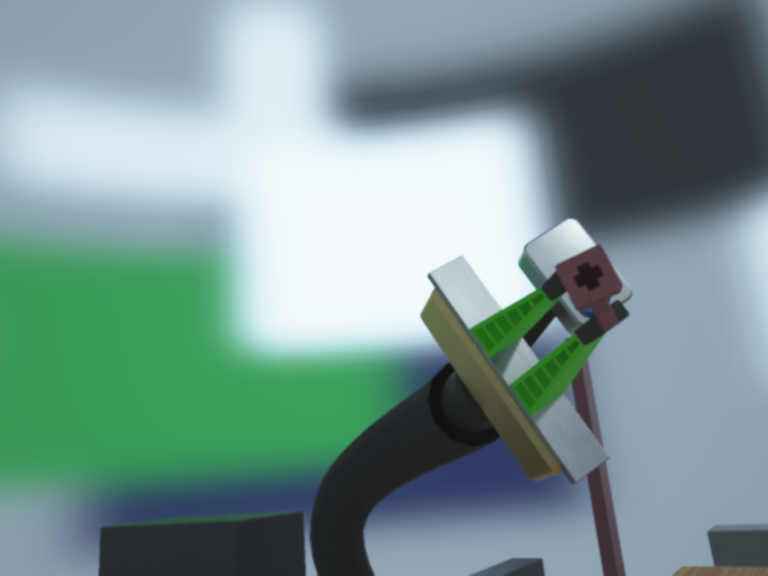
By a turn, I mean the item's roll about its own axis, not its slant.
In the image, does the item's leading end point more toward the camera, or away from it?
Toward
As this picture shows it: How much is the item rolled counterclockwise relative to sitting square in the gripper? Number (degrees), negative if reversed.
-9.7
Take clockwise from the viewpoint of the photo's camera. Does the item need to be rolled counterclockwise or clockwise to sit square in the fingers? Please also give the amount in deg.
9.7 degrees counterclockwise
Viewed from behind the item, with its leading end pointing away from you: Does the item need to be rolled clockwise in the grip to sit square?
Yes
